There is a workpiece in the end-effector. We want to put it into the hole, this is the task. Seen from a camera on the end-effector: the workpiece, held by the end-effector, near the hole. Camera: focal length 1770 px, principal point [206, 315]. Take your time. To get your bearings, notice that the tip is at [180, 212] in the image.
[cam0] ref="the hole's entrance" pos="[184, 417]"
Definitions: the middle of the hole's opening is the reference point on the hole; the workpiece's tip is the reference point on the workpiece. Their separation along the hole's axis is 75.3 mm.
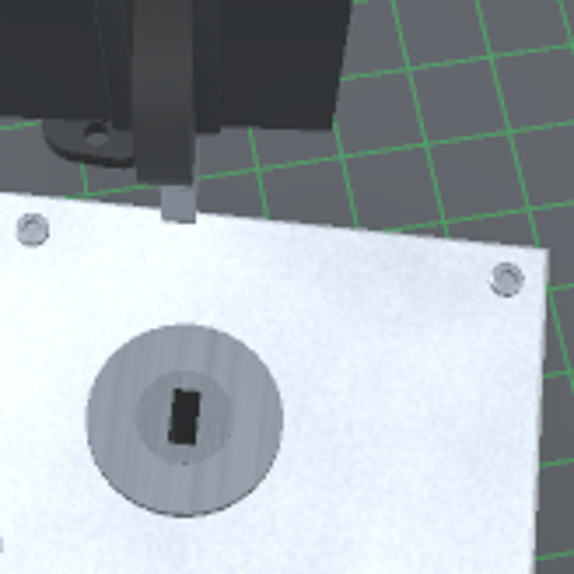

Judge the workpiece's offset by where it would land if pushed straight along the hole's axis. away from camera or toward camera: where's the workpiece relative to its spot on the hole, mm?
toward camera, 4.1 mm
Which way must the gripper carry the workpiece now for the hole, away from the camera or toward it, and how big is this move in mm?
Away from the camera, 4.1 mm.
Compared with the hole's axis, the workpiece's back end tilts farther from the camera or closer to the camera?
Closer
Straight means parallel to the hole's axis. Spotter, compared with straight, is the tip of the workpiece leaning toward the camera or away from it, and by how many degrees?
Away from the camera, 3°
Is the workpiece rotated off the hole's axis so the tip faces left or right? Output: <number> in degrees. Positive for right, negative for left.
1
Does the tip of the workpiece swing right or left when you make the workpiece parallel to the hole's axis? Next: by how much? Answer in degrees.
1° left
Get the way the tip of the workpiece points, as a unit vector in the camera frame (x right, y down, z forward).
[0.00, 0.29, 0.96]
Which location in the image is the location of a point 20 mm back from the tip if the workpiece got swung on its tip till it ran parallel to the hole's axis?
[179, 108]
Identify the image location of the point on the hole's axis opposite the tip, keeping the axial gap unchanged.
[185, 169]
